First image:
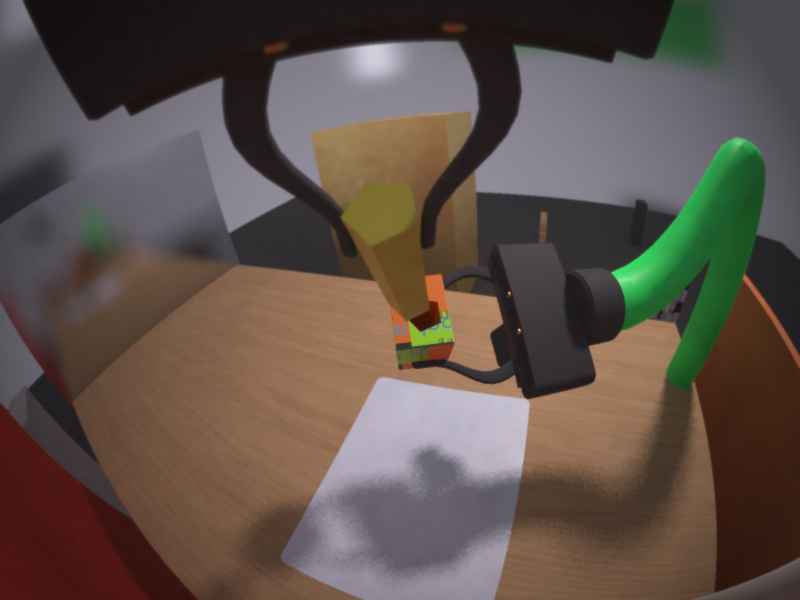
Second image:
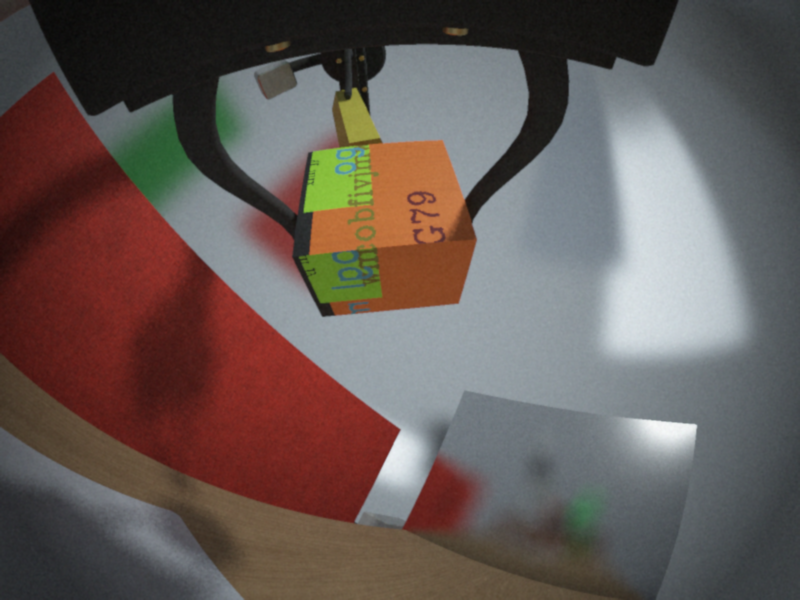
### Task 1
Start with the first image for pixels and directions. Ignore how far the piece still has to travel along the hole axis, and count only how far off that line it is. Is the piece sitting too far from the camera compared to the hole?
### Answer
No
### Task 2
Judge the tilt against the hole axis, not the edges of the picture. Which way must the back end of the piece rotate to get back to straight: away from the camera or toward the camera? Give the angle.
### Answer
Away from the camera, 9°
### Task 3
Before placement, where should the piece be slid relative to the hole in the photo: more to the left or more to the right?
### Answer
It should be slid more to the right.
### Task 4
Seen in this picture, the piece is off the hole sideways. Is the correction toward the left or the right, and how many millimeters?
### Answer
Toward the right, 9.5 mm
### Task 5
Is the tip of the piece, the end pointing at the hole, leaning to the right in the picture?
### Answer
Yes
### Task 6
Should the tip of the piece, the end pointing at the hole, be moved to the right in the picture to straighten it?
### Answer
No
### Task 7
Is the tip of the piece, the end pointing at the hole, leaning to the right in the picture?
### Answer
Yes
